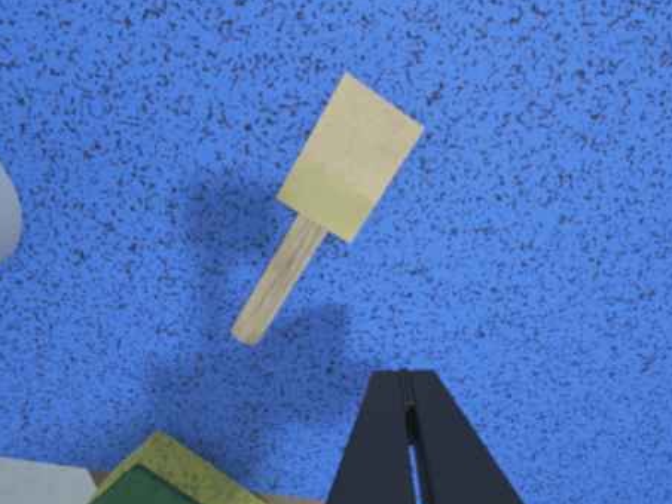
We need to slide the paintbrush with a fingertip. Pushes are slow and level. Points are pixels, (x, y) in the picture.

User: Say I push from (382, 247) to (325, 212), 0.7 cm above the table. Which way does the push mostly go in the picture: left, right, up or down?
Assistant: left

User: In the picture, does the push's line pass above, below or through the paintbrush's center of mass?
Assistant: Through it

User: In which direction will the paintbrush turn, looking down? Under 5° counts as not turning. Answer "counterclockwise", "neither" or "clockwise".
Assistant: neither
